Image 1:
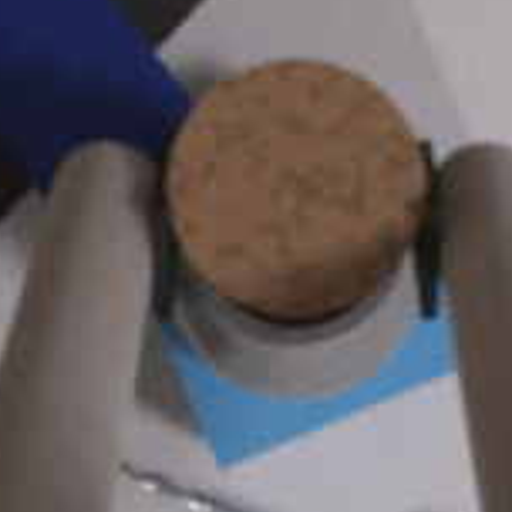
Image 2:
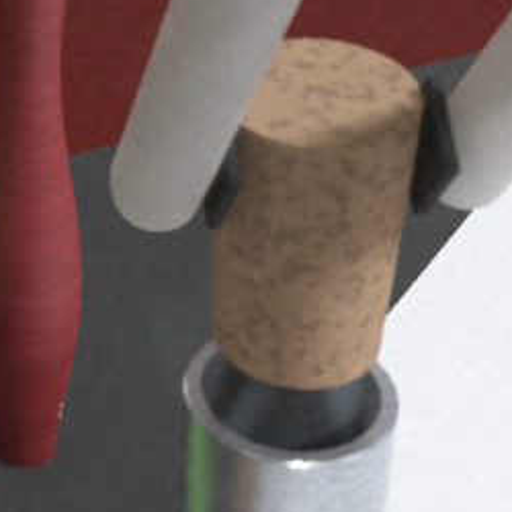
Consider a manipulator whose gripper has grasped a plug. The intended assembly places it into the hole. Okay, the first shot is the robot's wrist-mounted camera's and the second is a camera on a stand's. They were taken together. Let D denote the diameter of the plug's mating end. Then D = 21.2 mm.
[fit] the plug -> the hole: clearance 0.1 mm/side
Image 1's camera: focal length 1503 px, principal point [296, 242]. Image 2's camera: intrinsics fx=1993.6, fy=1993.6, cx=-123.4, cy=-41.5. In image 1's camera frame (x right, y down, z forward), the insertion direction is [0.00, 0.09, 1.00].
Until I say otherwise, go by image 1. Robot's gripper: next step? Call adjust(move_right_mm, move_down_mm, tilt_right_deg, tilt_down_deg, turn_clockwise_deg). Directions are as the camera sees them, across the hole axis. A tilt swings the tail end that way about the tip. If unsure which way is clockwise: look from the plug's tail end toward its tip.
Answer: adjust(-0.1, 0.1, 0, 0, 0)
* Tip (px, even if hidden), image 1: [296, 226]
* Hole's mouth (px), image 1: [295, 235]
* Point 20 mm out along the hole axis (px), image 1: [295, 216]
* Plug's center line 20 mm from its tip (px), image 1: [296, 205]
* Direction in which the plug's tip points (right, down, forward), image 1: [0.00, 0.09, 1.00]
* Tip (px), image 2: [296, 333]
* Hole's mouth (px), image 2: [290, 389]
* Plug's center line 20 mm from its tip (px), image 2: [309, 196]
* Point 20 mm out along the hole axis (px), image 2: [302, 257]
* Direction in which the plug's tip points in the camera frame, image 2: [0.03, 0.87, 0.49]
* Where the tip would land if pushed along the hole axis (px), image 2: [290, 388]
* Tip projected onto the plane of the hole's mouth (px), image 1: [296, 234]
